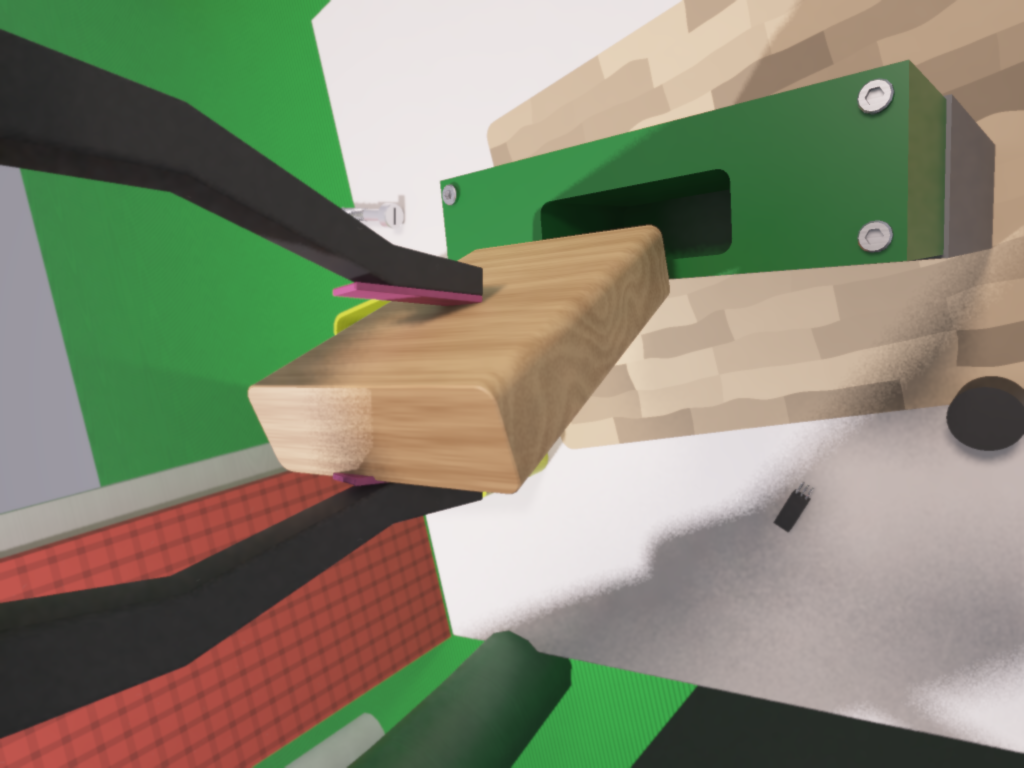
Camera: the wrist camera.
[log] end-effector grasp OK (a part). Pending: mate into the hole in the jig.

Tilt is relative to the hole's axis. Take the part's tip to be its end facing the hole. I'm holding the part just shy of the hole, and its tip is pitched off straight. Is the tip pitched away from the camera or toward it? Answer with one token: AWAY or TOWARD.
AWAY

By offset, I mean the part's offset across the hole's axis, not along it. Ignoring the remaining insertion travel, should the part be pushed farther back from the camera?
No.

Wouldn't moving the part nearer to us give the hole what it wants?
Yes

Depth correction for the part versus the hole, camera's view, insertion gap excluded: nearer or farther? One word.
nearer

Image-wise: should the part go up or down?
Up

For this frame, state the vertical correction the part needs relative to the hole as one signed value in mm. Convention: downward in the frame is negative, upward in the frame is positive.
+11.7 mm

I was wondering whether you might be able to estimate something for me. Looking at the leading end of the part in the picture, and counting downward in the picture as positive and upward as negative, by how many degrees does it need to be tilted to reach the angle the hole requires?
+17°
